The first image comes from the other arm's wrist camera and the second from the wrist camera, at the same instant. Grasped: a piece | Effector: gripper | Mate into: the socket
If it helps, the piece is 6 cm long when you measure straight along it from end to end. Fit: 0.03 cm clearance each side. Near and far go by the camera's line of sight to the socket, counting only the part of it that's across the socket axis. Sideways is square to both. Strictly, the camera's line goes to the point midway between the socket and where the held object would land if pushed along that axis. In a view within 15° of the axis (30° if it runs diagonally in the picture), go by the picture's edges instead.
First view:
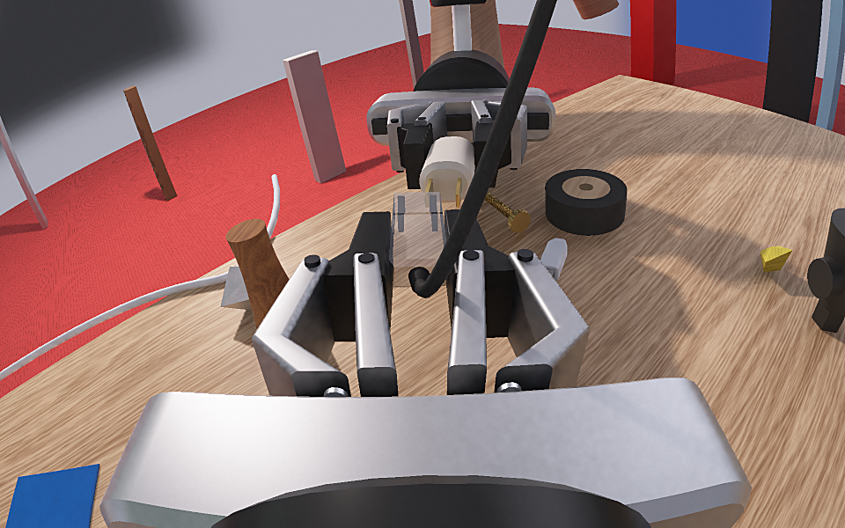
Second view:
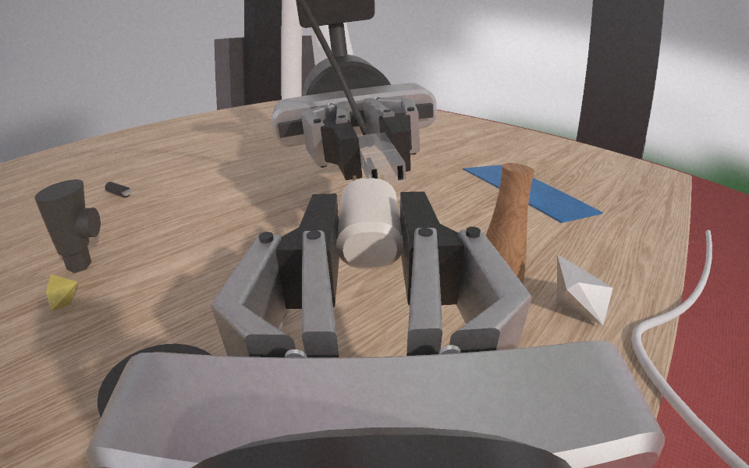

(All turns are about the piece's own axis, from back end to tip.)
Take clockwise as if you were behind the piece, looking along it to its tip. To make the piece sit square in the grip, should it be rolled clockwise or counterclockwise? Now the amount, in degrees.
0 degrees

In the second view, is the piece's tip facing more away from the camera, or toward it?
away

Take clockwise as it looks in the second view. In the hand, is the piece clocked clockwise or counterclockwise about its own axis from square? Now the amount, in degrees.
0 degrees

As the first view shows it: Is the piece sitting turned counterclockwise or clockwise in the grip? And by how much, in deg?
0 degrees
